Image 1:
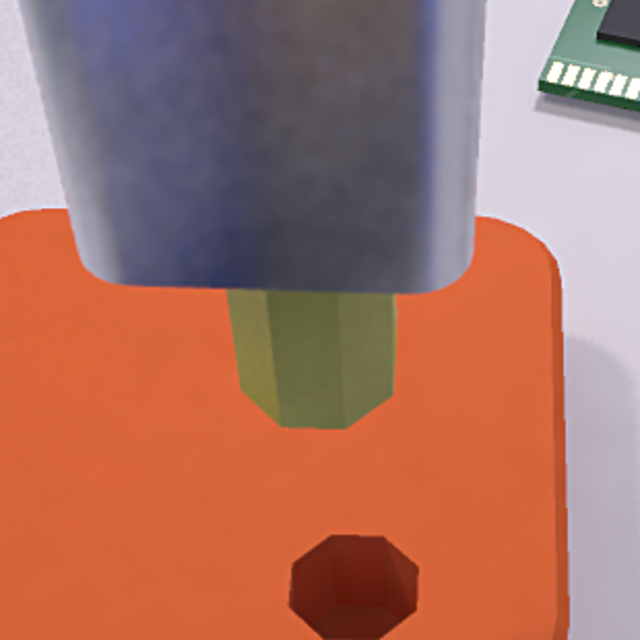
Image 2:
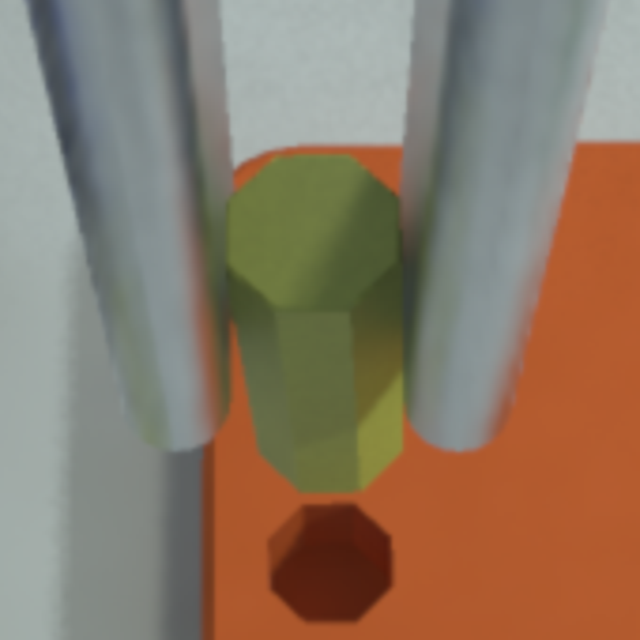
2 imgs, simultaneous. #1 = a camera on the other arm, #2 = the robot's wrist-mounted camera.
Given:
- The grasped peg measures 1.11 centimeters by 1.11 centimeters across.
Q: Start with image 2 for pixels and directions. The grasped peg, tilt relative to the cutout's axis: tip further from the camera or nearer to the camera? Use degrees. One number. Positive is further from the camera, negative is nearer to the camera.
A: 0
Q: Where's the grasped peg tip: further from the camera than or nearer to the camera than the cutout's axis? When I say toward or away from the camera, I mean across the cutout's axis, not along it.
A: Further
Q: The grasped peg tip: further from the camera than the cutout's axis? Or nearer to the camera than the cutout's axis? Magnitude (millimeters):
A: Further, 1.8 mm
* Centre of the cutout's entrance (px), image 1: (353, 586)
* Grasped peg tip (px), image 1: (319, 370)
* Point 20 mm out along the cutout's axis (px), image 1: (346, 437)
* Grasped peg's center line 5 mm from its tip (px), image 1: (315, 323)
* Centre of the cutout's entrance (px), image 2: (330, 562)
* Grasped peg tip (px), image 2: (330, 427)
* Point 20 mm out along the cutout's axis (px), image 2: (331, 482)
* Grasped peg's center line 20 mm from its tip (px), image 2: (320, 313)
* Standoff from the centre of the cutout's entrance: 27.5 mm
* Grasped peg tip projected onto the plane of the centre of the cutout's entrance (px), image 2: (328, 543)
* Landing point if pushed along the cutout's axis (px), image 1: (333, 587)
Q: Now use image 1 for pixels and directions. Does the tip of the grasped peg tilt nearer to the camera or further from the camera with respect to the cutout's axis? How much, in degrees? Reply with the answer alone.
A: Further, 2°
